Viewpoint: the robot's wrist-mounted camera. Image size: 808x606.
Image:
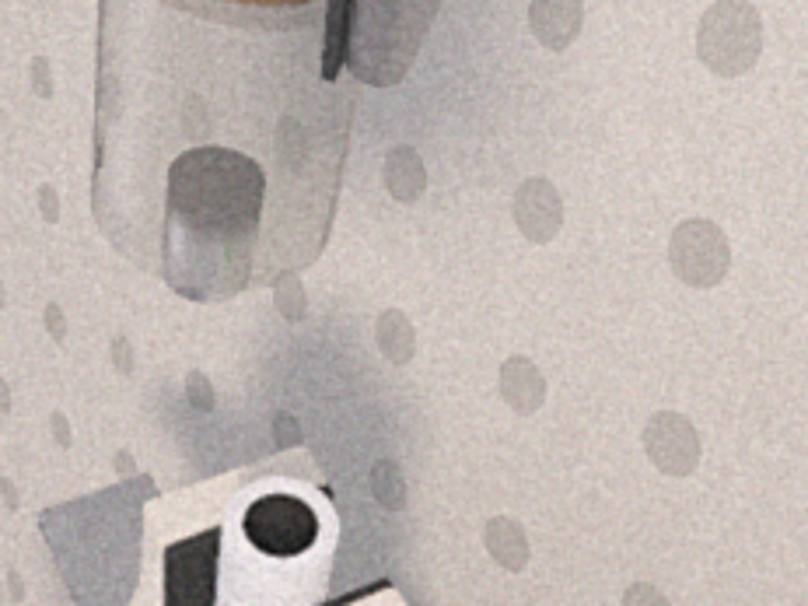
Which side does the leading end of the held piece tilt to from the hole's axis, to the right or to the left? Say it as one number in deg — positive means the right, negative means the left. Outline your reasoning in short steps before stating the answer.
Leading end at (204, 272)
20 mm back along its center line: (229, 87)
If it were straight, that would be at (213, 91)
The difference has a component of 15.0 px to the right
At about 13.11 px/mm, that's 15.0 / 13.11 = 1.1 mm
Its back end leans asin(1.1 / 20) = 3° that way, so its leading end points to the left
So: -3

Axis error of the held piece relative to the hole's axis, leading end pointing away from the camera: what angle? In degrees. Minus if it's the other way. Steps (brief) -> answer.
If it were straight, the held piece would be seen about 43° from end-on
It's seen about 45° from end-on
Its back end leans 45 - 43 = 2° further from the camera, so its leading end points nearer to the camera
So: -2

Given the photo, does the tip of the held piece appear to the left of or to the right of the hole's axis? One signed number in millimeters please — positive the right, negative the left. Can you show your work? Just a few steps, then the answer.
Leading end at (204, 272), hole at (280, 524)
Gap along the axis ≈ 37.1 mm
Pushed straight in, it lands at (193, 504)
Its miss has a component of 88.6 px to the left
Scale that way ≈ 9.12 px/mm
Offset = 88.6 / 9.12 = 9.7 mm
So: -9.7

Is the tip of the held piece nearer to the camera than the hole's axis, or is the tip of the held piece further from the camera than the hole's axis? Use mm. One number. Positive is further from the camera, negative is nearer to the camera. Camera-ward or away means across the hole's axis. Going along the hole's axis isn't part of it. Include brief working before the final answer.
Leading end at (204, 272), hole at (280, 524)
Gap along the axis ≈ 37.1 mm
Pushed straight in, it lands at (193, 504)
Its miss has a component of 12.2 px further from the camera
Scale that way ≈ 7.64 px/mm
Offset = 12.2 / 7.64 = 1.6 mm
So: +1.6

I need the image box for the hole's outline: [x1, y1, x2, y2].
[242, 492, 319, 558]

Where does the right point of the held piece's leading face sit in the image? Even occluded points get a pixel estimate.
(247, 278)

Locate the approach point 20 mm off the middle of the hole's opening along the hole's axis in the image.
(296, 414)

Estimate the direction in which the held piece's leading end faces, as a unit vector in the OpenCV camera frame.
[-0.17, 0.62, 0.76]

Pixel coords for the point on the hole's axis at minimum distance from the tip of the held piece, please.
(313, 296)
